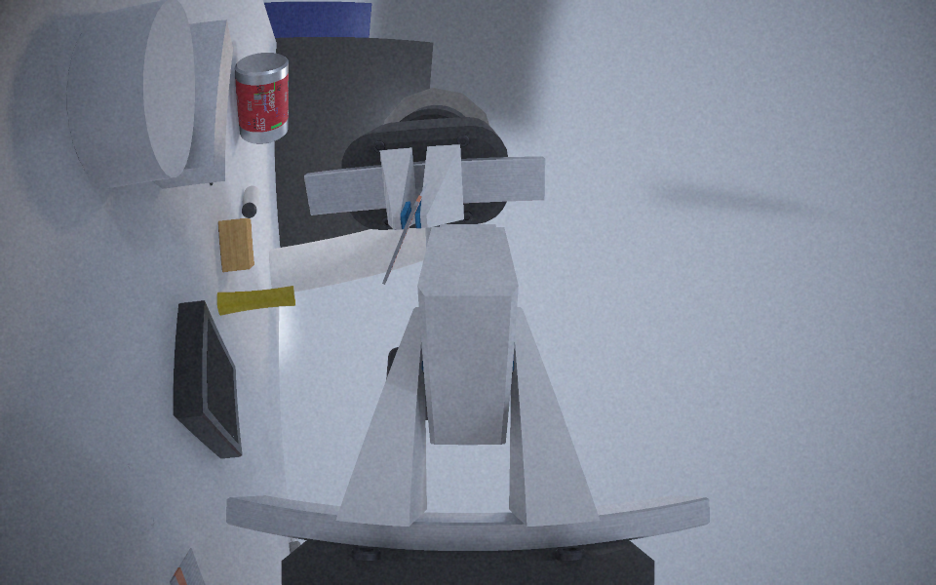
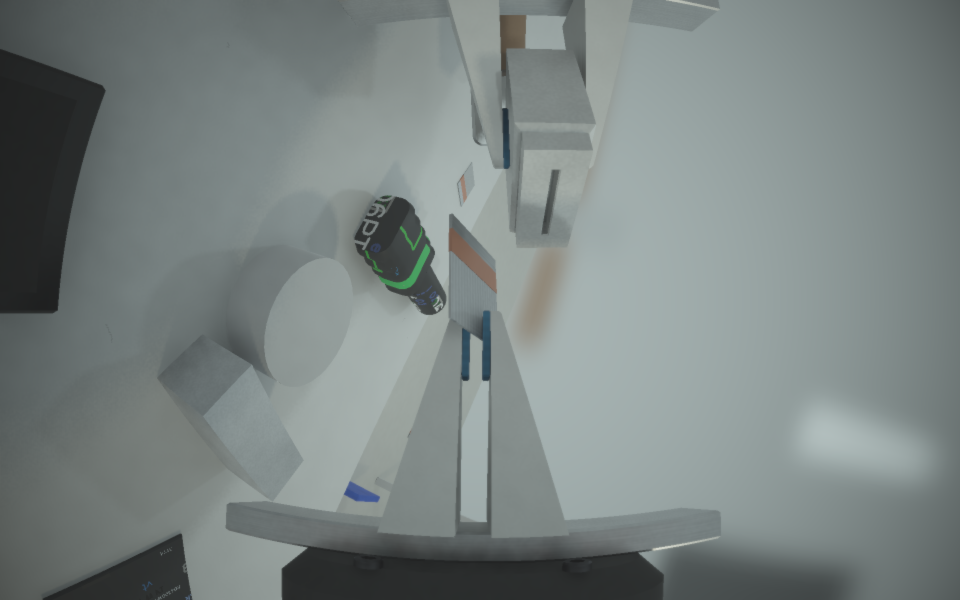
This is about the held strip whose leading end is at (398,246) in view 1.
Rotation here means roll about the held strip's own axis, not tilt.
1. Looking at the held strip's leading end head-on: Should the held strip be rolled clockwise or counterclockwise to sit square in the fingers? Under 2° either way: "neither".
counterclockwise

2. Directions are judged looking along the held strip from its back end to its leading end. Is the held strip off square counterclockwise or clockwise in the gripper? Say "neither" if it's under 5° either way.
counterclockwise

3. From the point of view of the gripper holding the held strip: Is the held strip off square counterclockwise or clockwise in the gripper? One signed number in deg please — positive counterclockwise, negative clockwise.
+27

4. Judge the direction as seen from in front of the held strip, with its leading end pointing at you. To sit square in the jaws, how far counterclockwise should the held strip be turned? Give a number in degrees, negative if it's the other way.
+27
